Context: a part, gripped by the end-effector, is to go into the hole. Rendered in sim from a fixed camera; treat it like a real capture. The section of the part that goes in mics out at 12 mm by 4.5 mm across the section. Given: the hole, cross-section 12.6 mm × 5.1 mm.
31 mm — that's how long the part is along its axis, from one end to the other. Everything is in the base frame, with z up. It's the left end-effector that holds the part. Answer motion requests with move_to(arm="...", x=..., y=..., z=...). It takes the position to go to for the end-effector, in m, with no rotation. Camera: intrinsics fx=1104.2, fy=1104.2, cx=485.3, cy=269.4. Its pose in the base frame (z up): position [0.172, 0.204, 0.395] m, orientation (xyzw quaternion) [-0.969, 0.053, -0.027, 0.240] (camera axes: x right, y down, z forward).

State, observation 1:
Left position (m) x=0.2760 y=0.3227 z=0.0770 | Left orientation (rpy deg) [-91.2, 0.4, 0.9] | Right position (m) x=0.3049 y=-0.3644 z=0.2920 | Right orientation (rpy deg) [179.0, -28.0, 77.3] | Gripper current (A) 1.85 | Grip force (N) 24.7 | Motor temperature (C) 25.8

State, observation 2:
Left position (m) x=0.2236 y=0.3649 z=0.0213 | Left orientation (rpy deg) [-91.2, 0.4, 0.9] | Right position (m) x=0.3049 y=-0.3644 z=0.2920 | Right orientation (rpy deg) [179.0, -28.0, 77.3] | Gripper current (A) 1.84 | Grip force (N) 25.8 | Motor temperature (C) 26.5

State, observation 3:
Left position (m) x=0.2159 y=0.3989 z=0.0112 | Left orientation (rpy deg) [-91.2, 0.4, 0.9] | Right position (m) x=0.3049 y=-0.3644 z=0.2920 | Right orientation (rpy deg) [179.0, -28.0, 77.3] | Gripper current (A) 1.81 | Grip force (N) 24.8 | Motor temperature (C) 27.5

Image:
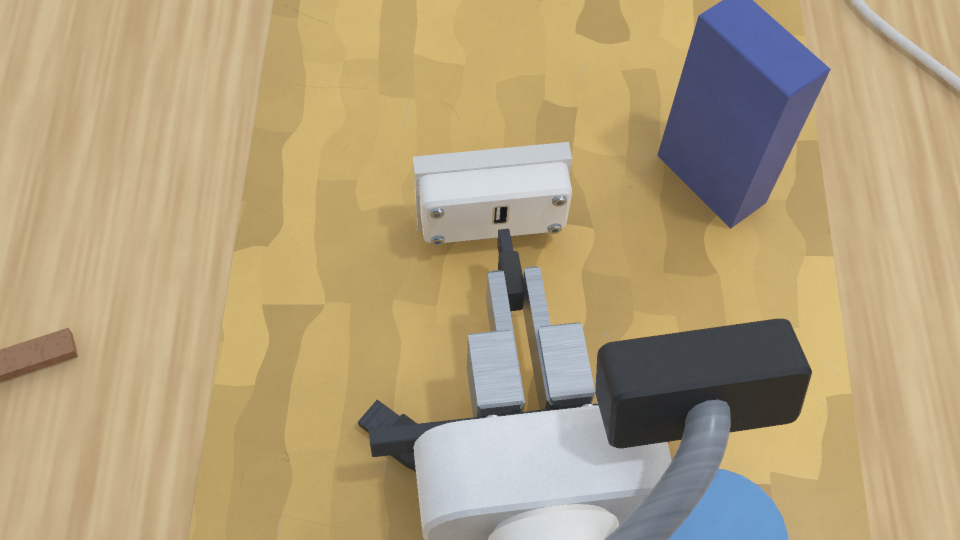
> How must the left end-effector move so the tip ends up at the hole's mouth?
move_to(arm="left", x=0.2158, y=0.4077, z=0.0141)
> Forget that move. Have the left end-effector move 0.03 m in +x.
move_to(arm="left", x=0.2459, y=0.3989, z=0.0112)
